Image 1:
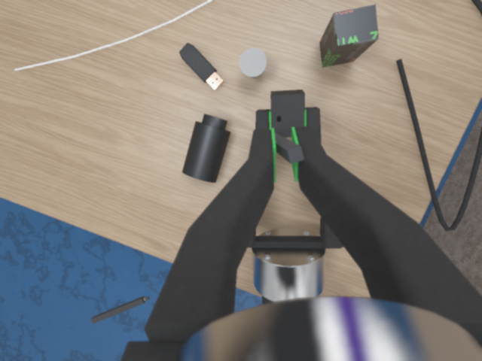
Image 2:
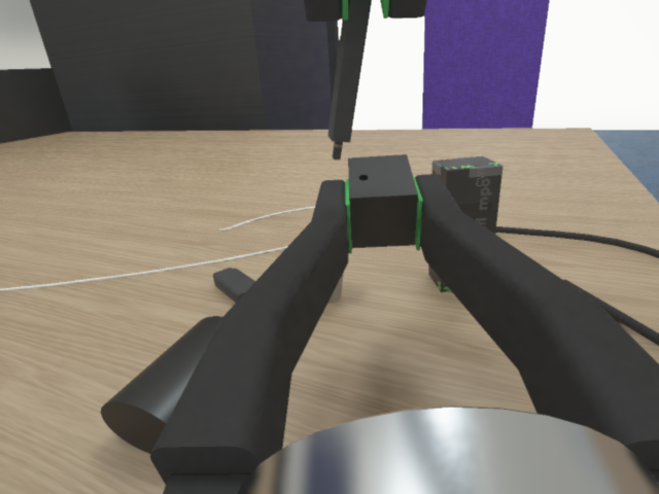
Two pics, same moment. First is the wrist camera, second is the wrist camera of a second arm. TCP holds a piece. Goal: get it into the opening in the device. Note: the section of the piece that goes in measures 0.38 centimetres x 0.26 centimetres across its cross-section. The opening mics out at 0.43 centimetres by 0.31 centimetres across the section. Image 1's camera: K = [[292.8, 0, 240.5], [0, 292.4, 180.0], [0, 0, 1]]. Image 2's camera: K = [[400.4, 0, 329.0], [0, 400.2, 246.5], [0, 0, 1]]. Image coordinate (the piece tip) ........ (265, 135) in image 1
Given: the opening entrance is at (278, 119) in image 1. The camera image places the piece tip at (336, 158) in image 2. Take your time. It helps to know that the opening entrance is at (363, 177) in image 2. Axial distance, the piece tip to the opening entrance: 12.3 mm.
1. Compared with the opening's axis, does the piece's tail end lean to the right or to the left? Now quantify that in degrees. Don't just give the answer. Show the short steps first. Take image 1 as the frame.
Tip at (265, 135)
50 mm back along its center line: (281, 145)
If it were straight, that would be at (263, 160)
The difference has a component of 18.1 px to the right
At about 1.93 px/mm, that's 18.1 / 1.93 = 9.4 mm
Its tail end leans asin(9.4 / 50) = 11° that way, so its tip points to the left
Answer: 11° right

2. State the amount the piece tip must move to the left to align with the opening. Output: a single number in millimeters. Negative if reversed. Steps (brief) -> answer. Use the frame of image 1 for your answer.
Tip at (265, 135), opening at (278, 119)
Gap along the axis ≈ 12.3 mm
Pushed straight in, it lands at (266, 130)
Its miss has a component of 12.2 px to the left
Scale that way ≈ 1.41 px/mm
Offset = 12.2 / 1.41 = 8.7 mm
Answer: -8.7

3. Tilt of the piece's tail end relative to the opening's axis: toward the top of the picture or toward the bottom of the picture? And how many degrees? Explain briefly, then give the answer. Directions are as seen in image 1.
Tip at (265, 135)
50 mm back along its center line: (281, 145)
If it were straight, that would be at (263, 160)
The difference has a component of 14.6 px toward the top of the picture
At about 1.82 px/mm, that's 14.6 / 1.82 = 8.0 mm
Its tail end leans asin(8.0 / 50) = 9° that way, so its tip points toward the bottom of the picture
Answer: 9° up

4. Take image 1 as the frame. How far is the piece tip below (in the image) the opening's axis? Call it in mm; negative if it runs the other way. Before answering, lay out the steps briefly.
Tip at (265, 135), opening at (278, 119)
Gap along the axis ≈ 12.3 mm
Pushed straight in, it lands at (266, 130)
Its miss has a component of 11.8 px toward the bottom of the picture
Scale that way ≈ 1.39 px/mm
Offset = 11.8 / 1.39 = 8.5 mm
Answer: 8.5

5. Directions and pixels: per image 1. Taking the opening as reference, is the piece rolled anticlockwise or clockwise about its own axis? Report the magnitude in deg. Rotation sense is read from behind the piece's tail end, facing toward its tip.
Can't tell exactly from this view: probably between 17° clockwise and 27° anticlockwise. I'd look again from closer, or from another side.

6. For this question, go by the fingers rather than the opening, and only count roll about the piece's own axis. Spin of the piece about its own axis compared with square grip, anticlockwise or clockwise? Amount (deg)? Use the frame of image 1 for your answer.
Hard to tell from this view: probably between 3° anticlockwise and 47° anticlockwise. I'd look again from closer, or from another side.

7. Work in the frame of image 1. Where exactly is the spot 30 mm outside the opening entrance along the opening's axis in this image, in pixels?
(279, 129)

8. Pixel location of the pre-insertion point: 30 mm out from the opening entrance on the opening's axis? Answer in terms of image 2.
(361, 94)

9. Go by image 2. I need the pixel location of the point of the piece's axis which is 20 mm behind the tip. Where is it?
(344, 95)

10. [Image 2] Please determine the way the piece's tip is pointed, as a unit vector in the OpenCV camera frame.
[-0.12, 0.85, 0.51]

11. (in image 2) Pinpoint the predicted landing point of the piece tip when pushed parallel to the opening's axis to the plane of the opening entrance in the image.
(338, 190)

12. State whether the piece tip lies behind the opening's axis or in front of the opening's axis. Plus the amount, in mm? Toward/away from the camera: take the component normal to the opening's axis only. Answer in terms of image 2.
7.8 mm in front

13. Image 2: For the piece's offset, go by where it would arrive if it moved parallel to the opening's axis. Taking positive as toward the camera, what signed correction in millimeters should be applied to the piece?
-7.8 mm
